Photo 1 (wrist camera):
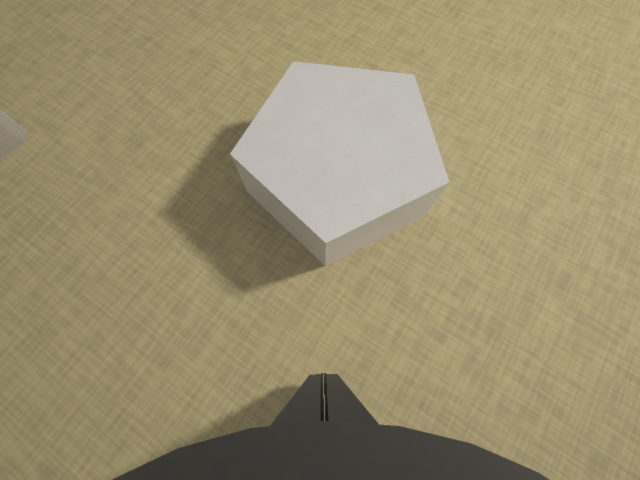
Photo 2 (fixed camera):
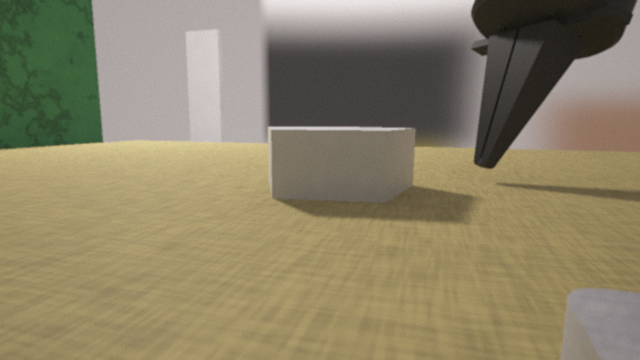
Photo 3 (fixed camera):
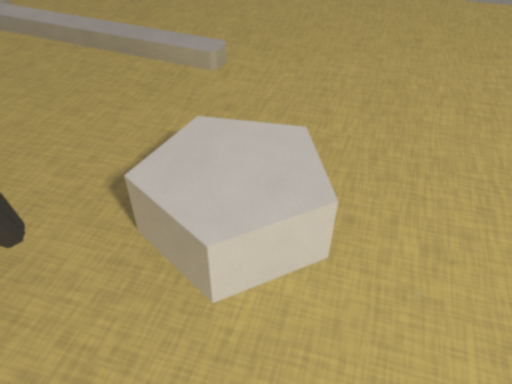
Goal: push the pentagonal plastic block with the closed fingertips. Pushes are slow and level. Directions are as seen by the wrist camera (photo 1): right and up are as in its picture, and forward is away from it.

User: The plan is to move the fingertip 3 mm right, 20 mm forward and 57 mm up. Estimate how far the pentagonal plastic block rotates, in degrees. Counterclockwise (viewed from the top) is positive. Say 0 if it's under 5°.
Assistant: 0

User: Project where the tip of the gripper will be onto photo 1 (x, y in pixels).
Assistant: (329, 227)

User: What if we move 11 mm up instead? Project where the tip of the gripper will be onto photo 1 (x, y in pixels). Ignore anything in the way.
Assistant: (323, 352)
